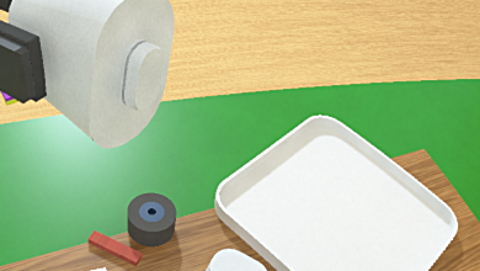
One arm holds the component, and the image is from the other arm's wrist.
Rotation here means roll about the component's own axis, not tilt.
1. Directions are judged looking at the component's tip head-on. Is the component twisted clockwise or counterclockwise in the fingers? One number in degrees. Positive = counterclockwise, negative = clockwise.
-11
